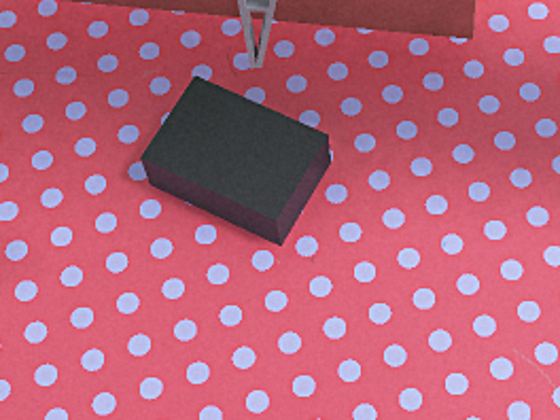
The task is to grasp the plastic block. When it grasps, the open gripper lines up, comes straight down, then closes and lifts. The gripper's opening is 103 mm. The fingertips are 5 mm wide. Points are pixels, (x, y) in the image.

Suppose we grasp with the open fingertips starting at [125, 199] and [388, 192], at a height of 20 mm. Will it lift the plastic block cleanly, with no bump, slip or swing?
No
